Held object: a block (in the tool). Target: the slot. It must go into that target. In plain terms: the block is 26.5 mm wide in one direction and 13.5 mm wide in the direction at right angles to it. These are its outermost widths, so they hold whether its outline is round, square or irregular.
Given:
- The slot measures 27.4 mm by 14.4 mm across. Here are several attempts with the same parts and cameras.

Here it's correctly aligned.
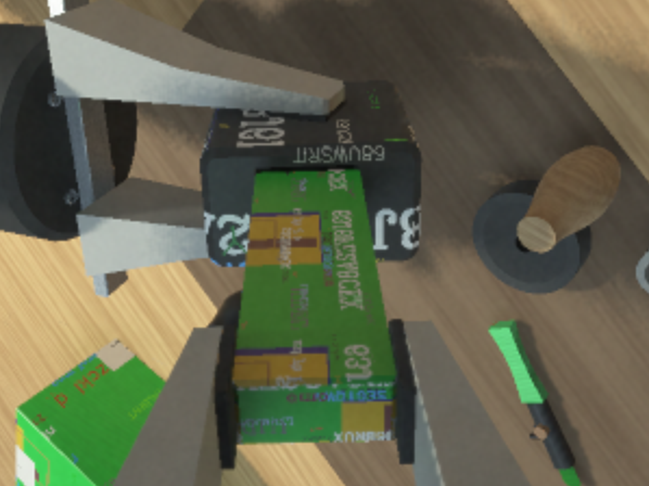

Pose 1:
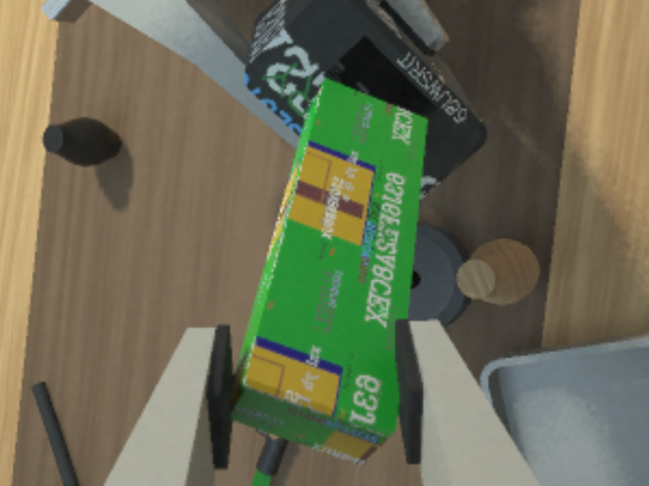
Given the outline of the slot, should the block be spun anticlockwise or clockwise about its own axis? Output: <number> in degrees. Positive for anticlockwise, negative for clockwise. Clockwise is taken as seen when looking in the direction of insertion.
-24
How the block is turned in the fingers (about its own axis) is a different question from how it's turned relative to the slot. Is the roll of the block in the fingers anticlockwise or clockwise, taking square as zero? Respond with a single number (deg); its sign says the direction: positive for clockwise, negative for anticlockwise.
21
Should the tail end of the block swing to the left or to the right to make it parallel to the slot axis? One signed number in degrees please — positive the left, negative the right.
-15

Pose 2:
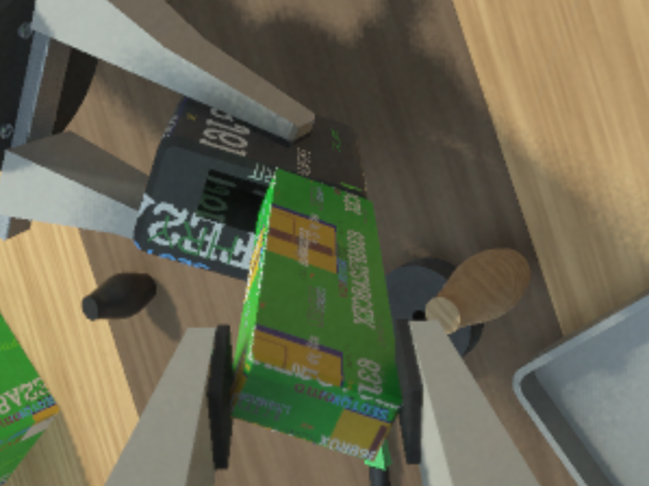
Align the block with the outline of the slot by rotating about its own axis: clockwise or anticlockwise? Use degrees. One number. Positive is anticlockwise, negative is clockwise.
2
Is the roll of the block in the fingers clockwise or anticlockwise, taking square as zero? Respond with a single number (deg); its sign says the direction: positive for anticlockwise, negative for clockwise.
-22
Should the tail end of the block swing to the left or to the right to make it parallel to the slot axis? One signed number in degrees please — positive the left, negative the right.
-1

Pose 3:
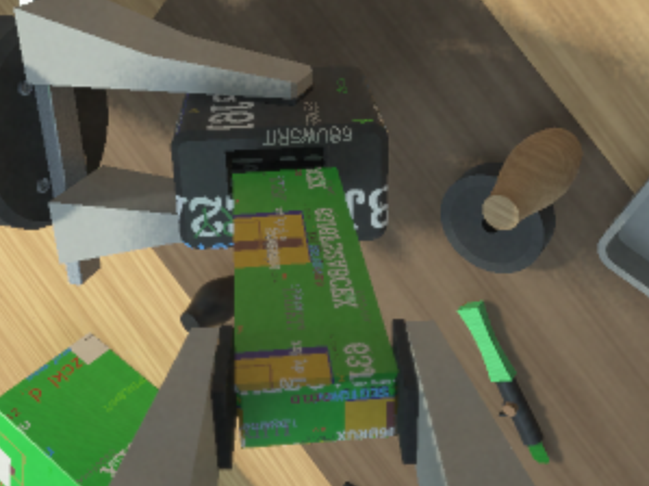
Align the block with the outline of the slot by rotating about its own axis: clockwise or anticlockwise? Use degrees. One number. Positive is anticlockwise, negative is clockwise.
0
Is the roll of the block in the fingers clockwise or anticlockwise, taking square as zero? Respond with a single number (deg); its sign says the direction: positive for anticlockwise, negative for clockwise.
0
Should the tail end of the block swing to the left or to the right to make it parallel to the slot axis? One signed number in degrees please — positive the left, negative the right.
2

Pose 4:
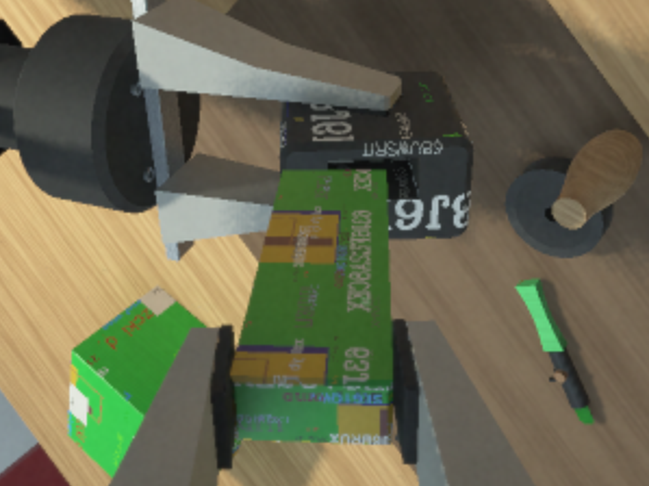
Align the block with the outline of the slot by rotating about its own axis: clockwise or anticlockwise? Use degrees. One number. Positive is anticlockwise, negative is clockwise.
0
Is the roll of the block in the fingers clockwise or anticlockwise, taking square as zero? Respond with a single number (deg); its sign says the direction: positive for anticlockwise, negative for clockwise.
0
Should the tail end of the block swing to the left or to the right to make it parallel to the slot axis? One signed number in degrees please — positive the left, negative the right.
-4

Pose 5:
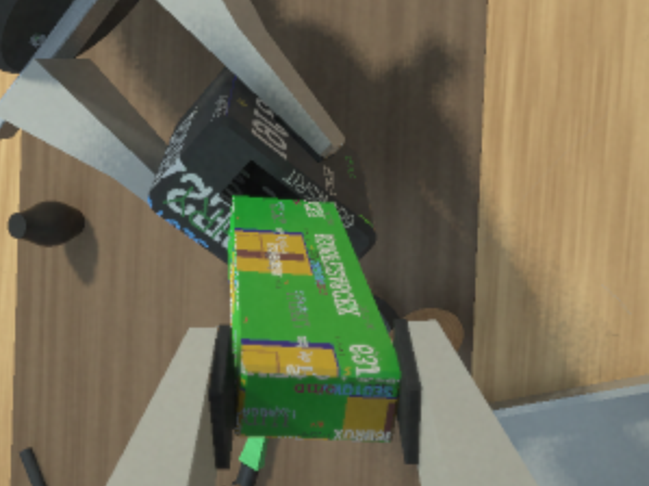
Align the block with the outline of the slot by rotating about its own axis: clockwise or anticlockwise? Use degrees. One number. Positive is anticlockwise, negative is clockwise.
-34
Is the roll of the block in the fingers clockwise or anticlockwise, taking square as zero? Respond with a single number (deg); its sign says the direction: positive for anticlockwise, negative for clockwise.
-9
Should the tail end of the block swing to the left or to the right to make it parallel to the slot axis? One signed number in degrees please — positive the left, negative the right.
5

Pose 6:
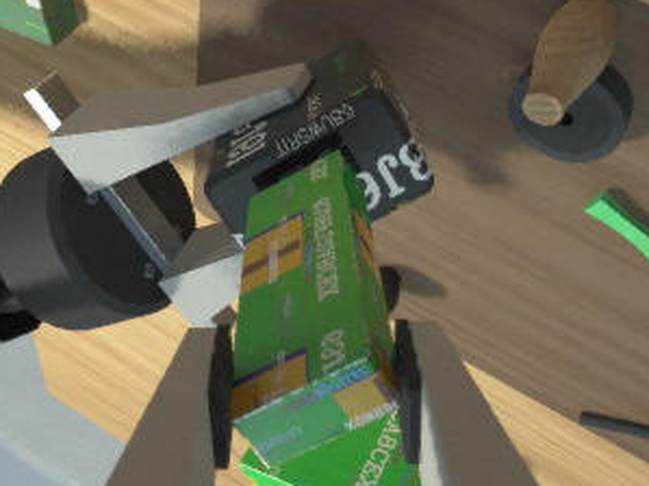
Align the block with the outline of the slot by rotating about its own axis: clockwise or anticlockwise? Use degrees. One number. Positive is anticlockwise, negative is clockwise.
0
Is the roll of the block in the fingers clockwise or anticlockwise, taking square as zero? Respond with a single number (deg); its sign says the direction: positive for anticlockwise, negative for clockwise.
29
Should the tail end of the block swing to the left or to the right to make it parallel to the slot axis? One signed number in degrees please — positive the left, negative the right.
0

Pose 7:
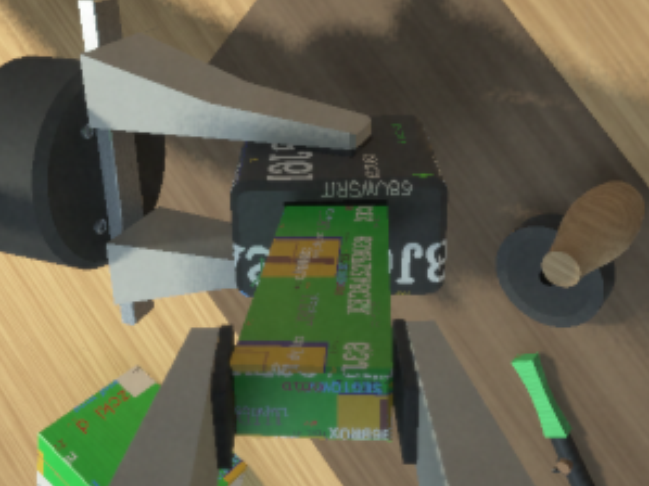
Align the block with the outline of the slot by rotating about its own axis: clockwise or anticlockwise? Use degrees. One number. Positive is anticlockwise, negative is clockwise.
0
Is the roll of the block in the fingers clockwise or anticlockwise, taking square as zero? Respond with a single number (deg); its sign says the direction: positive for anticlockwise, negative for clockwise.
0
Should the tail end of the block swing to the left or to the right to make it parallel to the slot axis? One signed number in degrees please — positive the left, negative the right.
-4
